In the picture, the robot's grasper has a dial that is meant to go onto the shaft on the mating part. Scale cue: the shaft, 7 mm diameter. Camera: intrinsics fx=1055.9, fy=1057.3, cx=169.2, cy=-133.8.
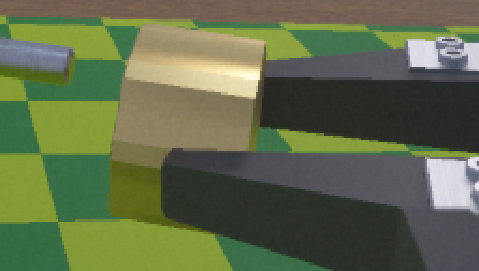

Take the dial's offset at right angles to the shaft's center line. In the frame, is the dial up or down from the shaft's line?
It's down from the line in the frame.

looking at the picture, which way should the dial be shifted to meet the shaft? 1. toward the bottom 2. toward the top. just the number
2

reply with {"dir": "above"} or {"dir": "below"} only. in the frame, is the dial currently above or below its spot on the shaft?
{"dir": "below"}

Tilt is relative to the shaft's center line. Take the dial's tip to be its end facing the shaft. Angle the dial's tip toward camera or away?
toward

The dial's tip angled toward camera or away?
away
